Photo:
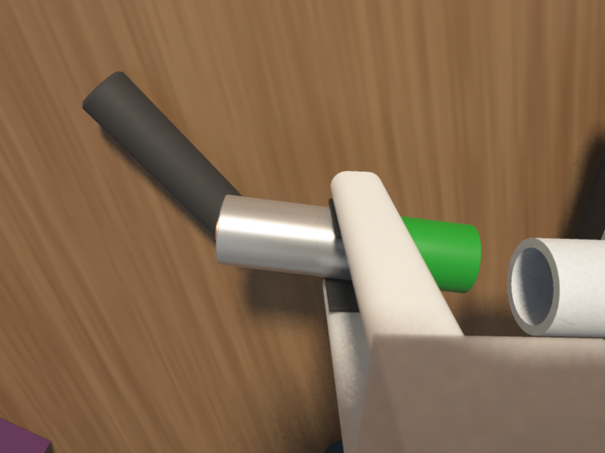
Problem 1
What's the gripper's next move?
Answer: Swing the held battery's back end 5.2 degrees down in the image, pivoting on its tip. Move the held battery 6.3 mm down in the image and 10.4 mm towards the camera. Then slide it straight in.

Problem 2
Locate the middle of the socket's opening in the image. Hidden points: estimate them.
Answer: (530, 286)

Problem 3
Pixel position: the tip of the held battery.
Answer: (467, 259)

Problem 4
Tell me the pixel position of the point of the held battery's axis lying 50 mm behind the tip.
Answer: (279, 236)

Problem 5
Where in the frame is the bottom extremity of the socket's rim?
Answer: (531, 325)

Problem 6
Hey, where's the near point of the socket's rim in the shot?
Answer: (553, 287)

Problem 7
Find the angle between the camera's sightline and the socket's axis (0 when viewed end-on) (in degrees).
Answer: 61.0 degrees

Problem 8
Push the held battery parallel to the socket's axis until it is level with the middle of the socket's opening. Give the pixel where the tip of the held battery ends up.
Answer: (509, 260)

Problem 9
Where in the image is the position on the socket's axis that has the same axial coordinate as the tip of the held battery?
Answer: (485, 284)

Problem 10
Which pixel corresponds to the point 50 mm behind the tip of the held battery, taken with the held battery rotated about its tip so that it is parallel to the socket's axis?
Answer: (278, 253)
